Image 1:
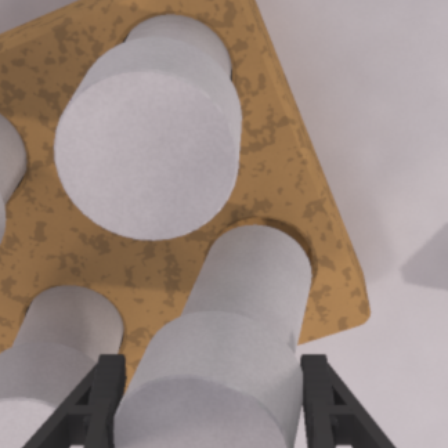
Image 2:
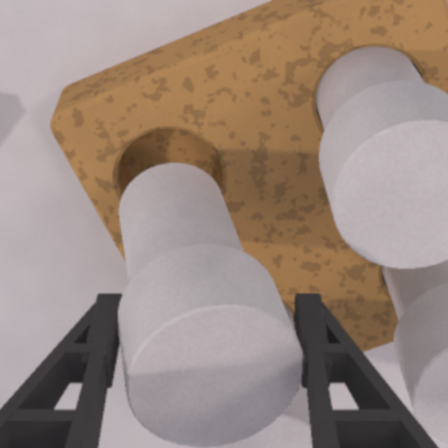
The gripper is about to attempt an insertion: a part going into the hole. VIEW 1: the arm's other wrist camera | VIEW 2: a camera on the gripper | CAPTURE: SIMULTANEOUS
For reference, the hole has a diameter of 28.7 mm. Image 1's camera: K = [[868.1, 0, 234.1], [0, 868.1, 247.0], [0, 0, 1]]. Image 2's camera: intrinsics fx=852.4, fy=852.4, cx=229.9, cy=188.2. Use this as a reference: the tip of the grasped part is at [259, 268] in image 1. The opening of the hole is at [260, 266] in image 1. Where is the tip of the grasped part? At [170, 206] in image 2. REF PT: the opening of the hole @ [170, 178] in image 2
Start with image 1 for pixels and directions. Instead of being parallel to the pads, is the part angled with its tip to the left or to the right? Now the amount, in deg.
11° right
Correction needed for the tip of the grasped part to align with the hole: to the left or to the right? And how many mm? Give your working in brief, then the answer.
Tip at [259, 268], hole at [260, 266]
Gap along the axis ≈ 8.2 mm
Pushed straight in, it lands at [259, 253]
Its miss has a component of 1.1 px to the left
Scale that way ≈ 3.7 px/mm
Offset = 1.1 / 3.7 = 0.3 mm
Answer: 0.3 mm right
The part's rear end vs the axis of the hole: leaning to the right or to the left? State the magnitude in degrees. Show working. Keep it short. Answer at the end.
Tip at [259, 268]
50 mm back along its center line: [220, 385]
If it were straight, that would be at [257, 387]
The difference has a component of 36.5 px to the left
At about 4.75 px/mm, that's 36.5 / 4.75 = 7.7 mm
Its rear end leans asin(7.7 / 50) = 9° that way, so its tip points to the right
Answer: 9° left
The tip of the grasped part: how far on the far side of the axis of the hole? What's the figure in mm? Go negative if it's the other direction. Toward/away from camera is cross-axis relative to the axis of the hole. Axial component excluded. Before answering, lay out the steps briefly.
Image 1: tip at [259, 268], hole at [260, 266]
Image 2: tip at [170, 206], hole at [170, 178]
Let g be the gap along the axis, d the offset away from image 1's camera, and s the offset to the right in image 1
s ≈ -0.3 mm
In image 1 it looks 0.5 mm out along the axis: 0.49 g + 0.87 d = 0.5
In image 2 it looks 7.4 mm out along the axis: 0.46 g - 0.88 d + 0.08 s = 7.4
Solving: g = 8.3 mm, d = -4.1 mm
Answer: -4.1
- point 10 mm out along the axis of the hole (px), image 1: [260, 285]
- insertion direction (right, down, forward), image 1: [0.03, -0.48, 0.88]
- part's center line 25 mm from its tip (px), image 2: [184, 256]
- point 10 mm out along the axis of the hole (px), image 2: [168, 196]
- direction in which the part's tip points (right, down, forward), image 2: [-0.19, -0.46, 0.87]
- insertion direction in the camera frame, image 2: [-0.03, -0.47, 0.88]
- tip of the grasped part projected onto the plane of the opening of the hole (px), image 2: [171, 191]
